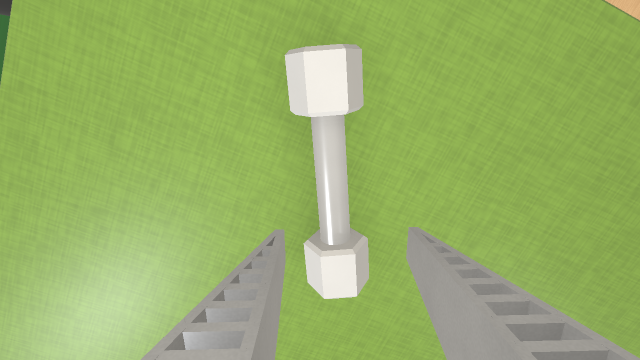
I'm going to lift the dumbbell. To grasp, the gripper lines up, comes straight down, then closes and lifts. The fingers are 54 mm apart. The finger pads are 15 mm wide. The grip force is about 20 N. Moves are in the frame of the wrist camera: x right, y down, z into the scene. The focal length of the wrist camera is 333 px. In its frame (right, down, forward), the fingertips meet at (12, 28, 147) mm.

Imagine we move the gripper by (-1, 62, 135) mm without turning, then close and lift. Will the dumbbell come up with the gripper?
No.

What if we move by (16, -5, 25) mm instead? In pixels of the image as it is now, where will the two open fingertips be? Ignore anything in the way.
(320, 227) and (425, 224)

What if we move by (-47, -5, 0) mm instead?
(178, 233) and (301, 230)

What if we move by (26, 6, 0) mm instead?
(344, 259) and (466, 256)

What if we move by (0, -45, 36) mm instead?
(291, 150) and (390, 149)
